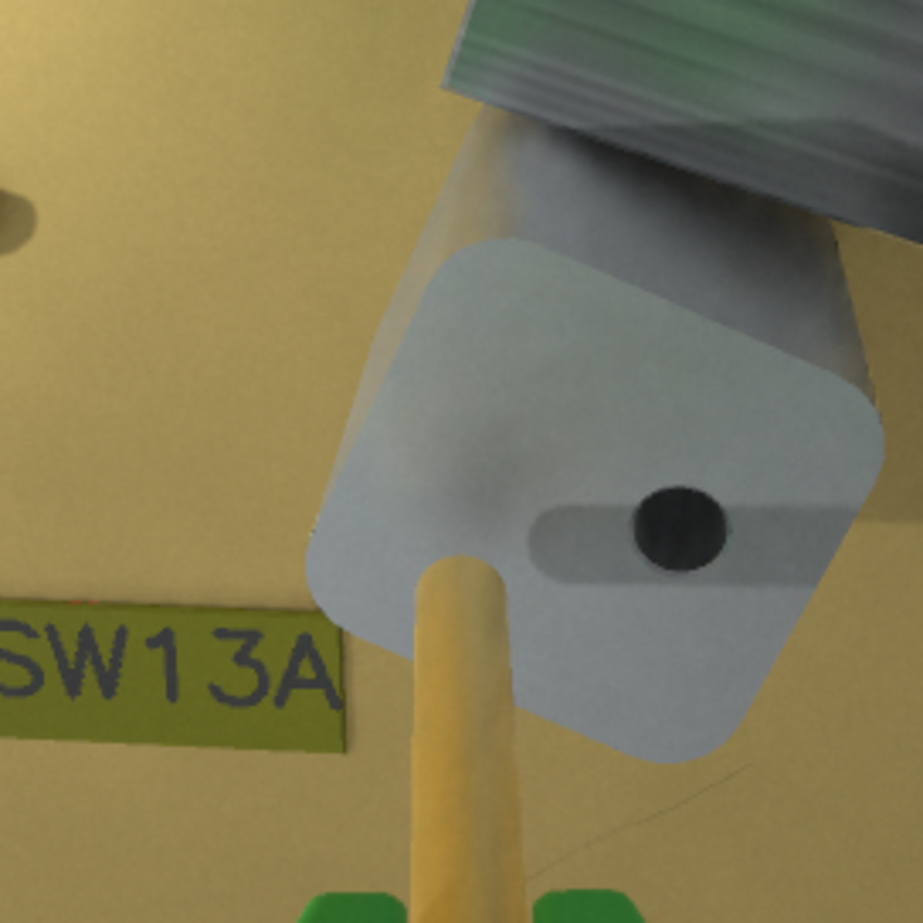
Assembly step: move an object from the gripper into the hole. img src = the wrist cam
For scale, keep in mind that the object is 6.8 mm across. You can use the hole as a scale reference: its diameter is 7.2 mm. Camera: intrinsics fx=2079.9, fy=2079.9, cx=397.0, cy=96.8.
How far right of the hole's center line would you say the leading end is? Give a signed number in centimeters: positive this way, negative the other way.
-1.6
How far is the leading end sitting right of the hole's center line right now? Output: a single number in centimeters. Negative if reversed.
-1.6
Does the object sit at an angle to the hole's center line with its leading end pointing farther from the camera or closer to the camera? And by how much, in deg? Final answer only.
0°
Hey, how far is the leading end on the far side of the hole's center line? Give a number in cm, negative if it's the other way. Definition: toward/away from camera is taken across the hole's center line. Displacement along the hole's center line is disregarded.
+0.3
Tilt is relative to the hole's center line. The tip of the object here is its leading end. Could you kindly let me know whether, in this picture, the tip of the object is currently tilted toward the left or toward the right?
The tip is tilted toward the left.
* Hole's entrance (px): (680, 532)
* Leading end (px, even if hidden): (460, 591)
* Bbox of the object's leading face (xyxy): [424, 558, 497, 623]
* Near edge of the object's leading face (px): (462, 558)
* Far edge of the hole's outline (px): (676, 573)
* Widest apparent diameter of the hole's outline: 94 px
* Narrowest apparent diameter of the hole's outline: 83 px
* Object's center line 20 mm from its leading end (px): (464, 748)
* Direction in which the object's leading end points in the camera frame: [0.02, -0.28, 0.96]
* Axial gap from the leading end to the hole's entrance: 0.7 cm
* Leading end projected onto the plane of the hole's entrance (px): (468, 544)
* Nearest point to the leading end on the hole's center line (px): (681, 579)
